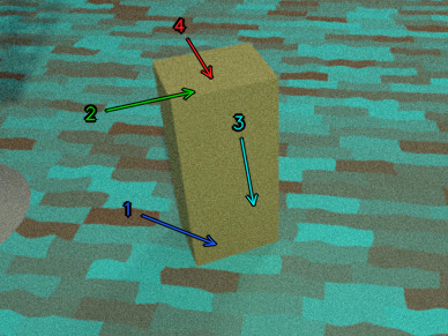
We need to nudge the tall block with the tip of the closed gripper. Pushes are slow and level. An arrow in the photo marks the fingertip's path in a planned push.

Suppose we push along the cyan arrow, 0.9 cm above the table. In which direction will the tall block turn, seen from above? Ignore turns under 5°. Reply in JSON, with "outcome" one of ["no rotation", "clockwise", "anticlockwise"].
{"outcome": "clockwise"}

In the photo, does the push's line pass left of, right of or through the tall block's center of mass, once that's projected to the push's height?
Right of it

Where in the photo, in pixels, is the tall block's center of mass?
[221, 160]

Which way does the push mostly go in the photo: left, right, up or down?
down

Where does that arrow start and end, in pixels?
From [241, 138] to [253, 204]
